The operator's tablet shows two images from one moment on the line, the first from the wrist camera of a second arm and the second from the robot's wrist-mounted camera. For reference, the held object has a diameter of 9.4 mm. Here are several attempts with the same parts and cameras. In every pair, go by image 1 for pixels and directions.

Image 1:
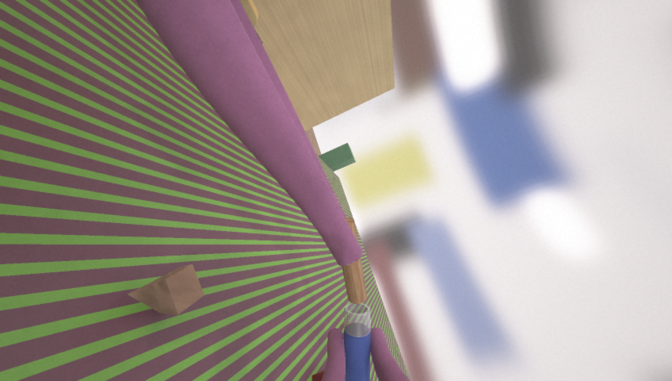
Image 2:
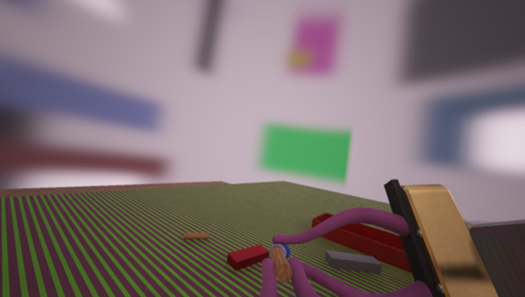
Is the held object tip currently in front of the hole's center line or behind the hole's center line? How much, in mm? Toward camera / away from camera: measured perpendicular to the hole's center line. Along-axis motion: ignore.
In front, 1.4 mm
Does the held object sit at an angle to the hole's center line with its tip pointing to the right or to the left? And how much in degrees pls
Right, 9.0°
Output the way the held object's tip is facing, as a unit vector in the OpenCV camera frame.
[0.17, 0.95, 0.25]
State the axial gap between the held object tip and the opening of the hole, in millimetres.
6.2 mm

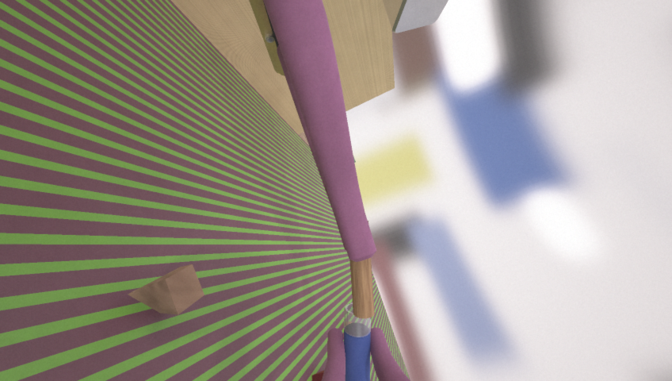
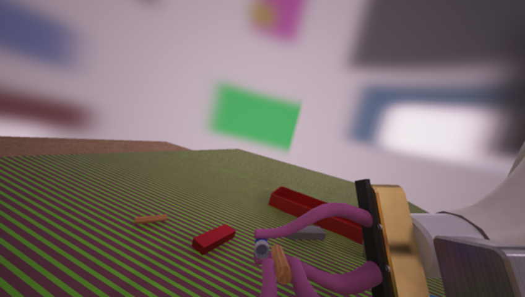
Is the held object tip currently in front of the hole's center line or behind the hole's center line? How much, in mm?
In front, 11.6 mm
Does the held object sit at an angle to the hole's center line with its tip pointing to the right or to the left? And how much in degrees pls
Right, 4.4°
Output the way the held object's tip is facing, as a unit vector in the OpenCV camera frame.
[0.06, 1.00, -0.04]
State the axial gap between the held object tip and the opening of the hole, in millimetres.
3.8 mm

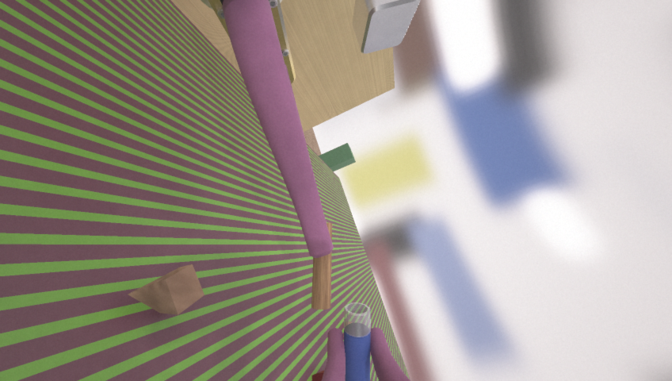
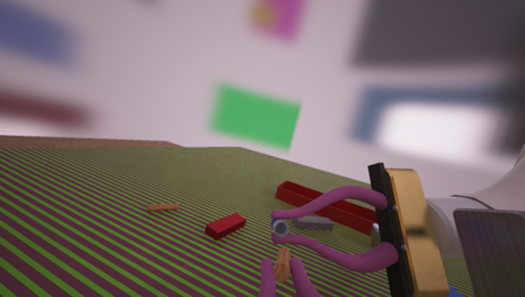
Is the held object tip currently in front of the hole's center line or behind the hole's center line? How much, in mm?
In front, 2.8 mm
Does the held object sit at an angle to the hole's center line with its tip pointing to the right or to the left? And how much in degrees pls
Right, 0.5°
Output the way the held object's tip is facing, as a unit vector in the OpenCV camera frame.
[-0.01, 0.97, -0.24]
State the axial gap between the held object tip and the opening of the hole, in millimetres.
1.5 mm
